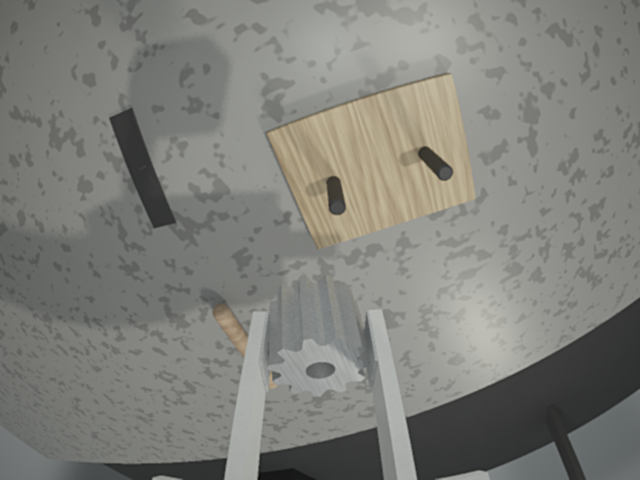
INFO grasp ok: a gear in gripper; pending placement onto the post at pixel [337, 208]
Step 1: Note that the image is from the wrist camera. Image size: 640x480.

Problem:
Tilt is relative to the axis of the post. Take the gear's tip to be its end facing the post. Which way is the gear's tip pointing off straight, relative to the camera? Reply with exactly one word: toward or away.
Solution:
toward
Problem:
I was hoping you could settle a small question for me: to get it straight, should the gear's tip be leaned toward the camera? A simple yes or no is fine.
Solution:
No
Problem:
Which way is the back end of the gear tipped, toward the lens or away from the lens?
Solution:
Away from the lens
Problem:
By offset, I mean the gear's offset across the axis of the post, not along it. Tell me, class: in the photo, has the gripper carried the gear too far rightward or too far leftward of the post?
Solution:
It has carried it too far leftward.
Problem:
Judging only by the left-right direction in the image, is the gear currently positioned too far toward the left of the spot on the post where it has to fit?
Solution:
Yes
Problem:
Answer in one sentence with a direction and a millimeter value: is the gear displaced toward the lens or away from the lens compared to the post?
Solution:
It is displaced 12.3 mm away from the lens.
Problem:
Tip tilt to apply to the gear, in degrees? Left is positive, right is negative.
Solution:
-4°
